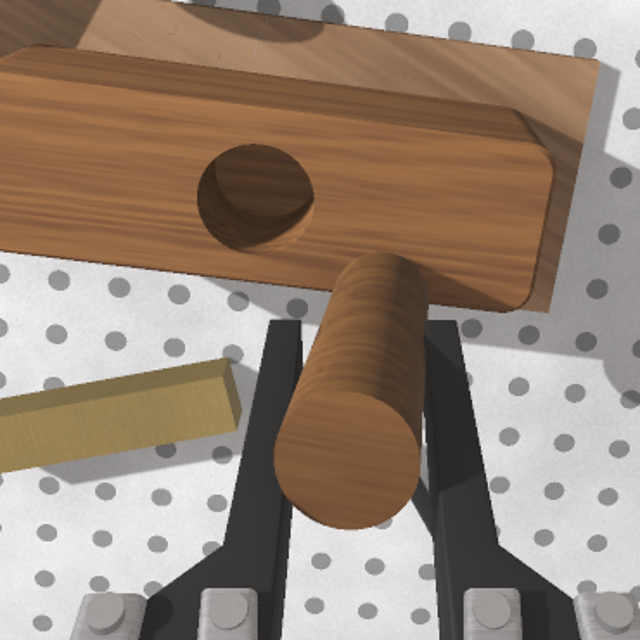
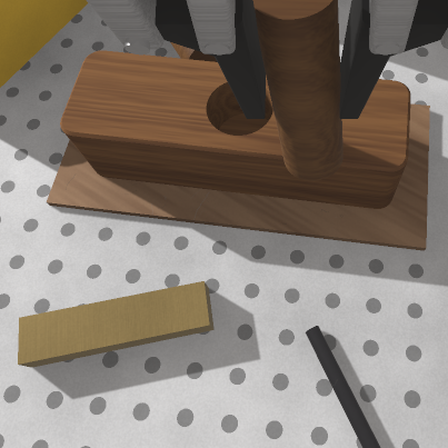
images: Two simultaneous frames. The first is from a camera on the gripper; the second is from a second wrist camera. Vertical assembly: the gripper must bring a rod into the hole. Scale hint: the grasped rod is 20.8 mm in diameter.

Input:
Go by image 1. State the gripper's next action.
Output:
Swing the rod's back end 5.9 deg right and 5.6 deg to the far side, pivoting on its tip. Shift the rod 30 mm left and 18 mm to the near side. Then guide it straight in.

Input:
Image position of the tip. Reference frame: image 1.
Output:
(381, 298)

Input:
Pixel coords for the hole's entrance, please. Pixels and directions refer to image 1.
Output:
(255, 200)

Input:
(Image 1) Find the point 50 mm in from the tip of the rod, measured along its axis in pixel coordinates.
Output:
(358, 404)

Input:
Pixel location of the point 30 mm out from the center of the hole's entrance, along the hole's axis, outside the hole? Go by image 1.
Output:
(234, 256)

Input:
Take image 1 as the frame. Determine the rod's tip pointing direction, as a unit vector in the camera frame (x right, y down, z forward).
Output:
[0.07, -0.14, 0.99]

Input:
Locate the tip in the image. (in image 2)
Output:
(313, 155)

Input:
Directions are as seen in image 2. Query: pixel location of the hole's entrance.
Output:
(239, 106)

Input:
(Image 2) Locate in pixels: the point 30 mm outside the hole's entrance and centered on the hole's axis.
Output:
(229, 51)

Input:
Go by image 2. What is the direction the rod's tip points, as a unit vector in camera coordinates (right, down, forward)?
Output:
[0.09, 0.51, 0.85]

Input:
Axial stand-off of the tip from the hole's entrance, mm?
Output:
2 mm

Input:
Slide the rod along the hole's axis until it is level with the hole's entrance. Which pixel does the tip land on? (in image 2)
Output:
(313, 158)

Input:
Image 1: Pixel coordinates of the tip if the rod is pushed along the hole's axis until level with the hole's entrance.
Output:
(381, 294)

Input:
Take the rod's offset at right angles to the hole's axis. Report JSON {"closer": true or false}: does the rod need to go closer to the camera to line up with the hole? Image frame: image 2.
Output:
{"closer": false}

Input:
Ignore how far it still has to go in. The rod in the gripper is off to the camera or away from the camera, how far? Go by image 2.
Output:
To the camera, 24 mm.
